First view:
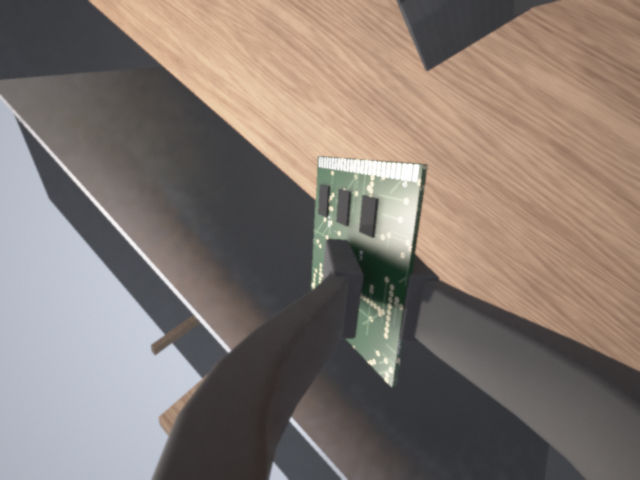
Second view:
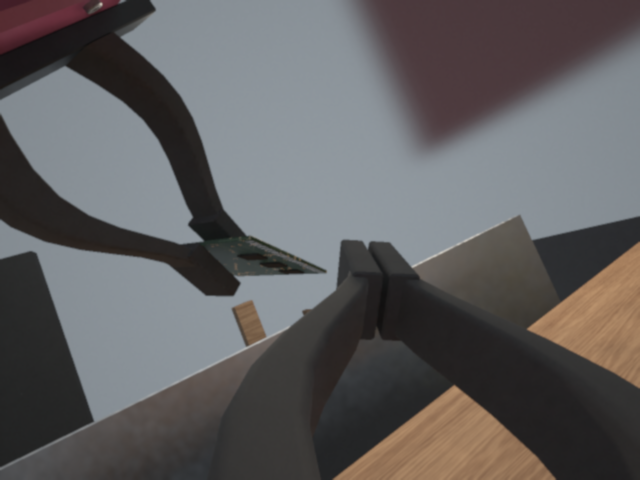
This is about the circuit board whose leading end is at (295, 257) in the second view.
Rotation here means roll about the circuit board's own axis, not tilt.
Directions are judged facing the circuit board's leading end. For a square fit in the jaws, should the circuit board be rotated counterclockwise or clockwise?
clockwise
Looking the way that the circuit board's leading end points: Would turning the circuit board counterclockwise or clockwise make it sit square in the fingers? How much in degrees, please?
counterclockwise, 23.7°
